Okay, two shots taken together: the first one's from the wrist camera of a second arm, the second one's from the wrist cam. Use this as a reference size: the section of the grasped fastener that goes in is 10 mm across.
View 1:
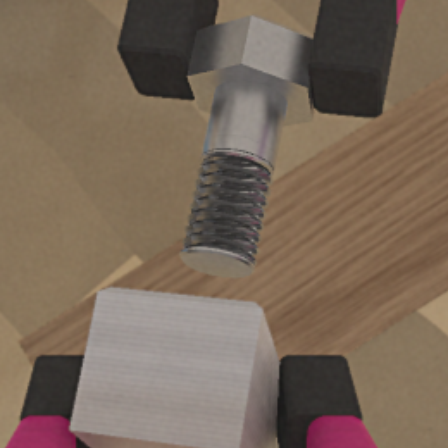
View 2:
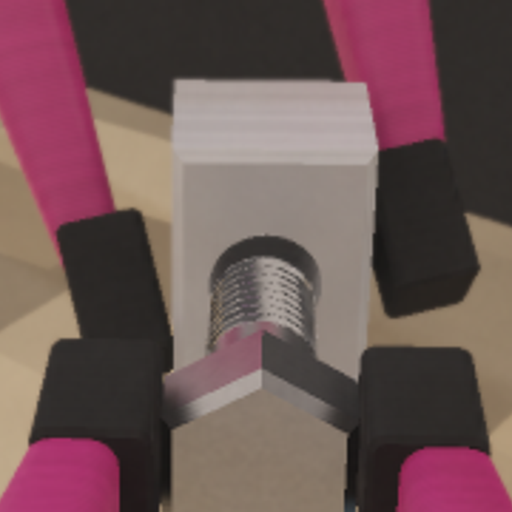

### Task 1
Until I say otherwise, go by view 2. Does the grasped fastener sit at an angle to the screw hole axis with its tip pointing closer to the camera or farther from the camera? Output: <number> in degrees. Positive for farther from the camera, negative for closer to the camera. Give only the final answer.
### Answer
3
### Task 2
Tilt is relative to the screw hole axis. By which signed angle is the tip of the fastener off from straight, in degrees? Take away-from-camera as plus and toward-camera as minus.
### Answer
+3°
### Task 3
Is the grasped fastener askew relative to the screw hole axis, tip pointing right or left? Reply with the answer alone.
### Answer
right
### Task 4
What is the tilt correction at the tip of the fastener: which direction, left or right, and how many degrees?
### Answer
Left, 2°
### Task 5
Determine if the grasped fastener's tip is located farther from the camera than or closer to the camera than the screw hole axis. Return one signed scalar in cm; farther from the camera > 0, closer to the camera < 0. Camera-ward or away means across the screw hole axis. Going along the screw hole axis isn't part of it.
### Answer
-0.26
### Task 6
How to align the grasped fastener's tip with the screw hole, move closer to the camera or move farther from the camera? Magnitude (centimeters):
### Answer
farther, 0.26 cm
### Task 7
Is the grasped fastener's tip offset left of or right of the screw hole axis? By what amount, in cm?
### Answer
left, 0.03 cm
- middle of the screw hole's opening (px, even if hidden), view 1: (205, 331)
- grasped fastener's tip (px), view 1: (216, 265)
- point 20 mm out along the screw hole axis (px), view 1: (230, 188)
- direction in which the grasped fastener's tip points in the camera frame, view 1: [-0.20, 0.96, -0.18]
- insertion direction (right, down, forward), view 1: [-0.17, 0.96, -0.24]
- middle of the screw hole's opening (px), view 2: (265, 285)
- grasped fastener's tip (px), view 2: (262, 302)
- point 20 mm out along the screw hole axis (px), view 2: (271, 393)
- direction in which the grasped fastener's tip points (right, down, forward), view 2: [0.01, -0.50, 0.86]
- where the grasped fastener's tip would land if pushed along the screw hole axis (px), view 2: (260, 262)
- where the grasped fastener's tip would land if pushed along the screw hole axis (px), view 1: (206, 325)
